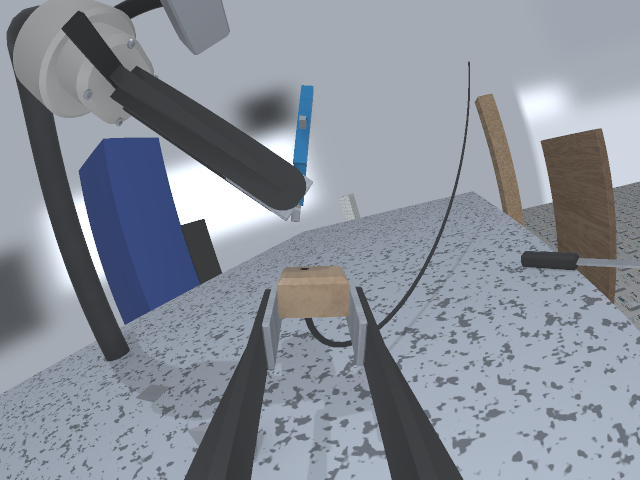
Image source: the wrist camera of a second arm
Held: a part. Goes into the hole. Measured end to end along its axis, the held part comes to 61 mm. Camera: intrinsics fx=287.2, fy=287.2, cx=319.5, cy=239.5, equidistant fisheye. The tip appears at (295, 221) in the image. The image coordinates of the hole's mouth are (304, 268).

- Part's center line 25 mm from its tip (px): (300, 163)
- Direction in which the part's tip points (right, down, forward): [-0.07, 1.00, -0.04]
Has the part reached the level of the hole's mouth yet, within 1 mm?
No
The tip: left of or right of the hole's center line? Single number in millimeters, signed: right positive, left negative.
-3
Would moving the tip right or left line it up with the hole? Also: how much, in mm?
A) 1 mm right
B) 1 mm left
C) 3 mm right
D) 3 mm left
C
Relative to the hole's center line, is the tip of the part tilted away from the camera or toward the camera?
Toward
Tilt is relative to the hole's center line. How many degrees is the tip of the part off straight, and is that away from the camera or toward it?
10°, toward the camera
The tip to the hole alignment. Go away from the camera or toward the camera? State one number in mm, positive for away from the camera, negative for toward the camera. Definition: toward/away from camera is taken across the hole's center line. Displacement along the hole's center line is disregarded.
4
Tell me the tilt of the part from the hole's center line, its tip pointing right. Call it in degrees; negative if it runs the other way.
-6
